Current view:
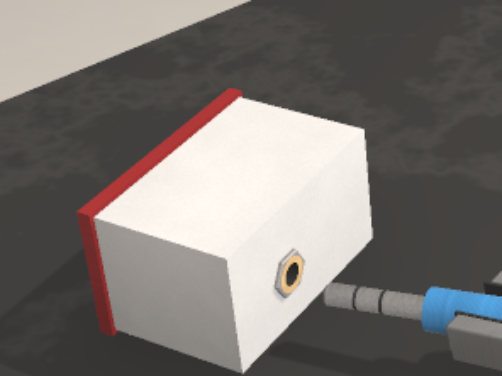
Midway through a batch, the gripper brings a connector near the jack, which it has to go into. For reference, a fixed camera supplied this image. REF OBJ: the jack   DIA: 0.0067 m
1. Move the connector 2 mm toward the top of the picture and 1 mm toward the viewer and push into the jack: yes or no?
No. Tilt the connector's tail end 8° toward the bottom of the picture and 4° toward the viewer, pivoting on its tip. Then make that move, and guide it straight in.
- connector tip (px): (326, 293)
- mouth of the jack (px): (292, 274)
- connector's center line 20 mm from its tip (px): (394, 303)
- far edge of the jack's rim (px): (297, 276)
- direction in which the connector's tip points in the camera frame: [-0.92, -0.11, 0.36]
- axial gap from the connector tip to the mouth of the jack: 11 mm
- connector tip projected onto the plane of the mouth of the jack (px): (291, 282)
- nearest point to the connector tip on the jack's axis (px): (327, 285)
